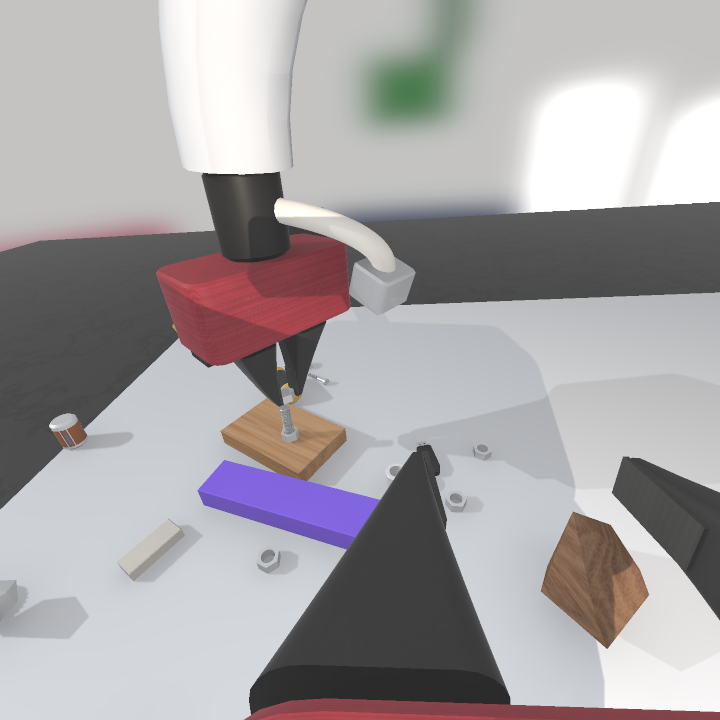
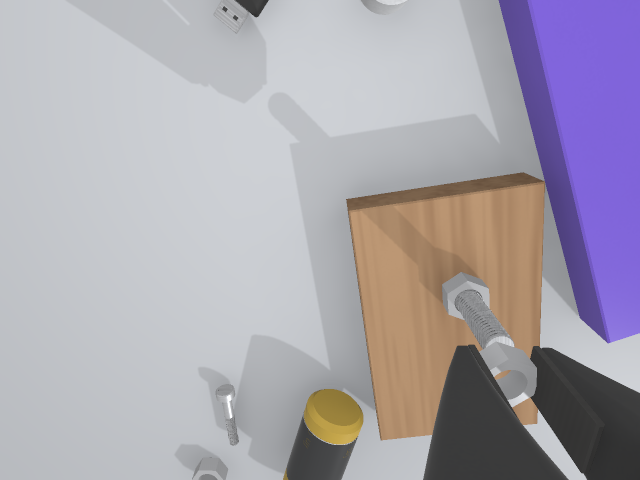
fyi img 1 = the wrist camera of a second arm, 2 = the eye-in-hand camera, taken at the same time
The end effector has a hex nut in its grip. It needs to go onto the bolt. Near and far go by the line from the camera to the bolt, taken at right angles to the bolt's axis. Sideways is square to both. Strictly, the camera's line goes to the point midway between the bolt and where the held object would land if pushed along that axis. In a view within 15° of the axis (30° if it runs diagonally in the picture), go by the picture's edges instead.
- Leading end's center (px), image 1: [286, 398]
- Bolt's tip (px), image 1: [284, 407]
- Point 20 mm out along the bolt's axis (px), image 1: [279, 387]
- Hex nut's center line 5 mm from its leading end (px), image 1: [285, 393]
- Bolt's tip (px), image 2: [499, 348]
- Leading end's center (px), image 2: [495, 365]
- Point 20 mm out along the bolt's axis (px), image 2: [537, 404]
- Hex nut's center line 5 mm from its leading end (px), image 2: [504, 379]
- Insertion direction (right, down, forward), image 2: [0.02, -0.35, 0.94]
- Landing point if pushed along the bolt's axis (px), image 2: [485, 349]
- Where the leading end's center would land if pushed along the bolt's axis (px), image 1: [287, 405]
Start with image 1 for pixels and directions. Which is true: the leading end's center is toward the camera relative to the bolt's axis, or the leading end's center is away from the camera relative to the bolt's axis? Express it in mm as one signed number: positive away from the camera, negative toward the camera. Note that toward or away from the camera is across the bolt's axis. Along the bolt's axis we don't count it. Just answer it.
2.1
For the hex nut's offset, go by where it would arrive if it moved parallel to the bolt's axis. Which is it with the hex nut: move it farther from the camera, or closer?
Move it closer to the camera, 2.1 mm.
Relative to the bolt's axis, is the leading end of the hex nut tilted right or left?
Right
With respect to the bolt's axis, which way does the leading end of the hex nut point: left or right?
Right
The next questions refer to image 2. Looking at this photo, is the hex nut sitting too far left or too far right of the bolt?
It's sitting too far left.
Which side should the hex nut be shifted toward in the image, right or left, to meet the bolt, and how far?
Right, 3.2 mm
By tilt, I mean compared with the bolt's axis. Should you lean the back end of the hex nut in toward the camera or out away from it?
toward
